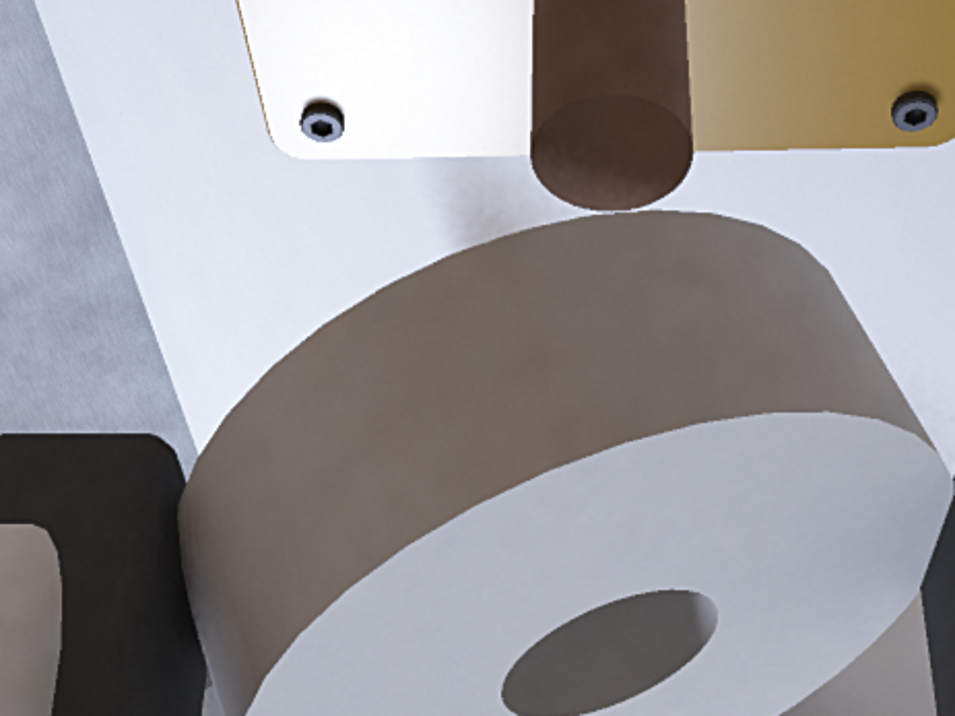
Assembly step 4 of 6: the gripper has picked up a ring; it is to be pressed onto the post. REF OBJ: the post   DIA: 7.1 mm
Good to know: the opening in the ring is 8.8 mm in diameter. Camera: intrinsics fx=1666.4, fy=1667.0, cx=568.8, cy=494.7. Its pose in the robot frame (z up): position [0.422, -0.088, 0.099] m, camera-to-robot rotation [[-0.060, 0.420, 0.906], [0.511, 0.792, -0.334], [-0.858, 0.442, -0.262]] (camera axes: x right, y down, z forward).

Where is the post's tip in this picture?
(611, 155)
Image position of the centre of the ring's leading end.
(524, 462)
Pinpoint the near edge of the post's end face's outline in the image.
(613, 94)
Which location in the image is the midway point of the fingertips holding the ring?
(569, 508)
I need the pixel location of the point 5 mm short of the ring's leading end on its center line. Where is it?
(569, 562)
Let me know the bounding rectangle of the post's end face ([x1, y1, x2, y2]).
[530, 94, 693, 211]
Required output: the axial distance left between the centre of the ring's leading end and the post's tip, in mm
14.3 mm
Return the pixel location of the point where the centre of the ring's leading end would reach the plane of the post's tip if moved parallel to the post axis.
(529, 200)
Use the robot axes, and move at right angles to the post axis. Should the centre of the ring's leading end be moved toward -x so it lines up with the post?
Yes
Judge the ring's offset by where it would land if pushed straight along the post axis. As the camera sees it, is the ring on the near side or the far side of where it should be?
the far side
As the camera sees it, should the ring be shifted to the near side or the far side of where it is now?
the near side
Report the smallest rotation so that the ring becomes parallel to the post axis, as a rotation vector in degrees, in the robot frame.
[21, 3, 1]
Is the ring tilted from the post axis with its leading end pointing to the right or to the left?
Left
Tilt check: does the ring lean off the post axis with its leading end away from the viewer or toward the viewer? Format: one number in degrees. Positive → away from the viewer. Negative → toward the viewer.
-1
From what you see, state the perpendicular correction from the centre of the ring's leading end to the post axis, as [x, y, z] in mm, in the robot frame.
[-3.0, 1.4, -3.2]
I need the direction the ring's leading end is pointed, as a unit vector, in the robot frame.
[0.14, -0.97, -0.17]
